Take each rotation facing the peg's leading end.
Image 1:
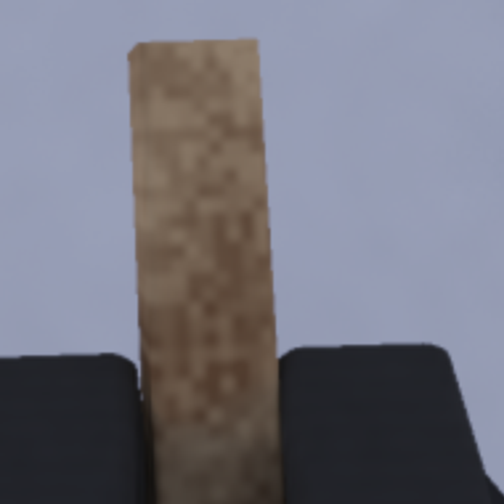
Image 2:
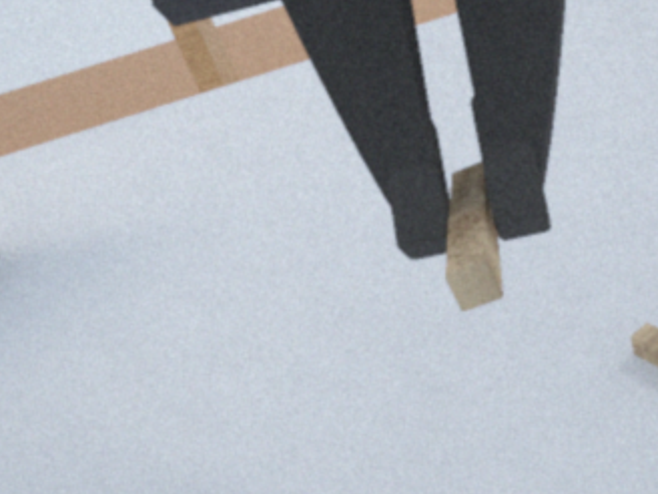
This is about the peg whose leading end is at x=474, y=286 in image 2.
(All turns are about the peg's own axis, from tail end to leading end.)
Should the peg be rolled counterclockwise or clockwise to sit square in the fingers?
Clockwise
